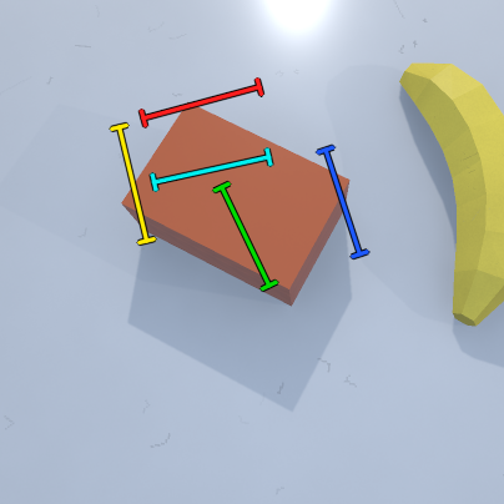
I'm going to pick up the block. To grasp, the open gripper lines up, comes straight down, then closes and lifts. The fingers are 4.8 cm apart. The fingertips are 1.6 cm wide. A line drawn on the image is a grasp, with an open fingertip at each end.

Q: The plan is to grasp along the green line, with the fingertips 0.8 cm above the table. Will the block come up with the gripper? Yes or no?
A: No
